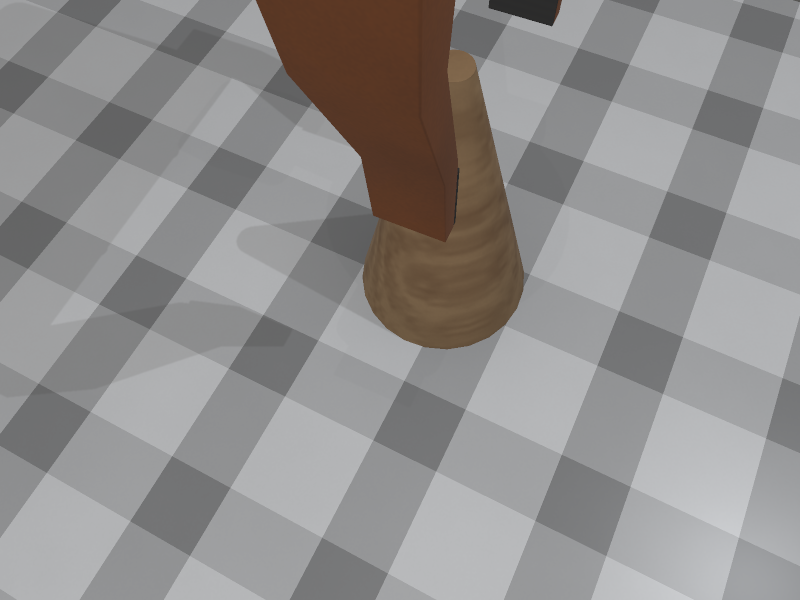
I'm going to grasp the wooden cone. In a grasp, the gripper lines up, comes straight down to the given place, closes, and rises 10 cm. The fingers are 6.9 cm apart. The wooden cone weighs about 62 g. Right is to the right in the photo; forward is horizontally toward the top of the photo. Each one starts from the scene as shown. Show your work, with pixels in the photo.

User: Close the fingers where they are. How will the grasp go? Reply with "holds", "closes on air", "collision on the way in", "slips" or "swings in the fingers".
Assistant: Open fingertips: (419, 208) and (519, 17)
Their height above the table: 7.8 cm
Way in: clear.
The fingers overlap it by 2.1 cm from their tips.
Width at the pads: 2.0 cm
Once gripped, the pads press on it about 15° from head-on.
Weight: about 62 g
Center of mass: (445, 230), 0.1 cm horizontally from the middle of where it's gripped
The pads can hold that.
Answer: holds

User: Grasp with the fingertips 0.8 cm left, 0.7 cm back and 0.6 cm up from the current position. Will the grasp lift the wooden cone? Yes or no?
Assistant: Open fingertips: (385, 221) and (496, 19)
Their height above the table: 8.4 cm
Way in: clear.
The fingers overlap it by 1.6 cm from their tips.
Width at the pads: 1.6 cm
Once gripped, the pads press on it about 15° from head-on.
Weight: about 62 g
Center of mass: (445, 230), 0.0 cm horizontally from the middle of where it's gripped
The pads can hold that.
Answer: Yes

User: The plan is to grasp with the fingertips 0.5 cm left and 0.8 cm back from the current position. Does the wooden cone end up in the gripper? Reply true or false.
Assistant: Open fingertips: (397, 238) and (503, 39)
Their height above the table: 7.8 cm
Way in: clear.
The fingers overlap it by 2.2 cm from their tips.
Width at the pads: 1.9 cm
Once gripped, the pads press on it about 15° from head-on.
Weight: about 62 g
Center of mass: (445, 230), 0.0 cm horizontally from the middle of where it's gripped
The pads can hold that.
Answer: true
